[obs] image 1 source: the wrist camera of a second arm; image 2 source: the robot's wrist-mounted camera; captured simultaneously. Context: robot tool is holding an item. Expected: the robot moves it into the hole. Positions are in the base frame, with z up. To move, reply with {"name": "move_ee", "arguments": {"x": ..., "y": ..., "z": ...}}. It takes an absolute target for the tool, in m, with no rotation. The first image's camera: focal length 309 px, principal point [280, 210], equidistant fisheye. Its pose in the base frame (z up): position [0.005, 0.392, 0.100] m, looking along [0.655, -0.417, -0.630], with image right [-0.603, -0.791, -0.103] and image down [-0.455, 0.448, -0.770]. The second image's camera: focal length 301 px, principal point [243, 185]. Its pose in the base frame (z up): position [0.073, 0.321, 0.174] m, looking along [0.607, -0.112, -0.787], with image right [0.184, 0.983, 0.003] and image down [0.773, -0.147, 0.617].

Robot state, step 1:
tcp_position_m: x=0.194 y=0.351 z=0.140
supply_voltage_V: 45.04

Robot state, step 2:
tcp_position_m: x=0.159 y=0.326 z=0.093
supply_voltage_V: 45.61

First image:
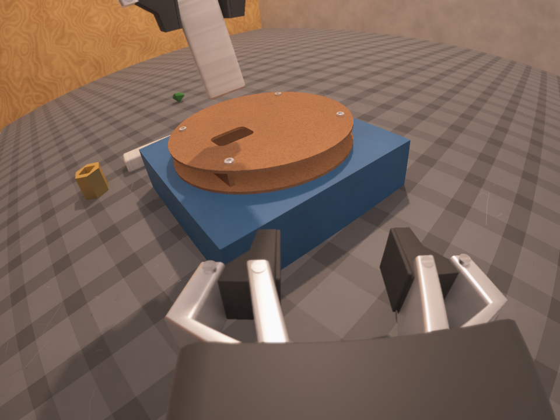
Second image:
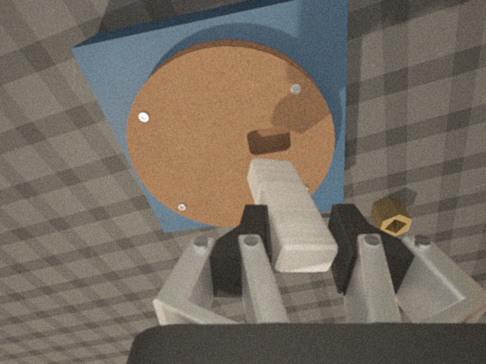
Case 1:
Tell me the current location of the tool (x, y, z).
x=0.159 y=0.326 z=0.093

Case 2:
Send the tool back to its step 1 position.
{"name": "move_ee", "arguments": {"x": 0.194, "y": 0.351, "z": 0.140}}
